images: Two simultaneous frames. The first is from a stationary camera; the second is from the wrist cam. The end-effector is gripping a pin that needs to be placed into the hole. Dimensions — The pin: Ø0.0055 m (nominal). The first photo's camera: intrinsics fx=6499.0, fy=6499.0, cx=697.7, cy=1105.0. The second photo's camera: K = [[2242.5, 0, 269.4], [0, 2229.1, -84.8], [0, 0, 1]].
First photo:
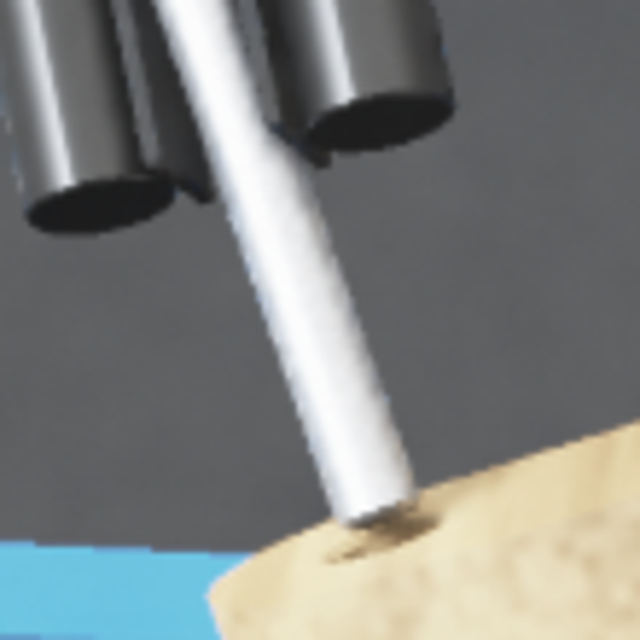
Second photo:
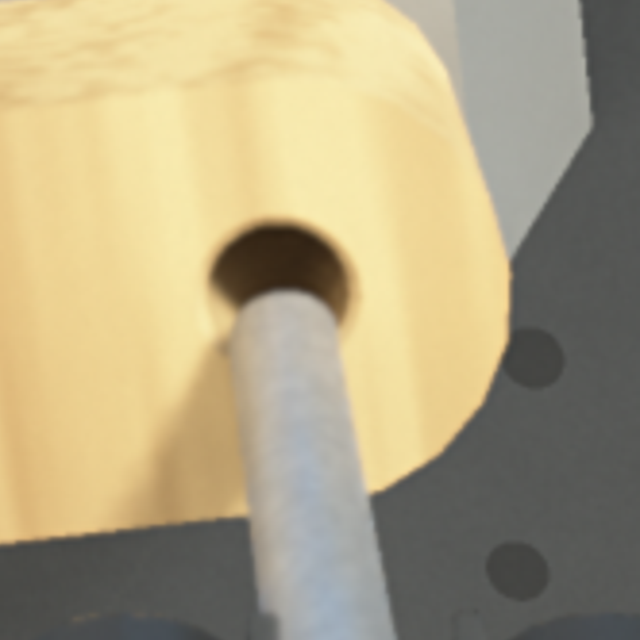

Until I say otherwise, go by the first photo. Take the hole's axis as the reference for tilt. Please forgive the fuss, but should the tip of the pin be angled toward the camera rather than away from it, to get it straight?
No
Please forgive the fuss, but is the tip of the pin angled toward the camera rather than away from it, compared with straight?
Yes
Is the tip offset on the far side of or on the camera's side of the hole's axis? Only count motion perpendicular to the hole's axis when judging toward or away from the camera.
far side
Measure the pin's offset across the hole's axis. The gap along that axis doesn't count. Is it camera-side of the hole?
No.
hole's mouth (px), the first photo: [385, 537]
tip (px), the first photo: [382, 520]
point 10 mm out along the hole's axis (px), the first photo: [334, 388]
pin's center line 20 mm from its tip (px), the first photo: [278, 222]
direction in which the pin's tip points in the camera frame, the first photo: [0.33, 0.94, -0.03]
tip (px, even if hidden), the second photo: [282, 331]
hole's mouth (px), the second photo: [277, 296]
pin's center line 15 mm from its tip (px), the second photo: [312, 533]
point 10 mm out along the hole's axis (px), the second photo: [278, 365]
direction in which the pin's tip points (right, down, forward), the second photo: [-0.09, -0.44, 0.89]
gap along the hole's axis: 0.8 mm
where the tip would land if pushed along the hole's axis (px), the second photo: [282, 325]
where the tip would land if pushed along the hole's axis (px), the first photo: [386, 532]
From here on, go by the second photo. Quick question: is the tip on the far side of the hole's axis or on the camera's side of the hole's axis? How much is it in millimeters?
1.6 mm to the far side
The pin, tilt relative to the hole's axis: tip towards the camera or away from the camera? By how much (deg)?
17 deg towards
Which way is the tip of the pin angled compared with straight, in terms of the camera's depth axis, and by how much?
Toward the camera, 17°
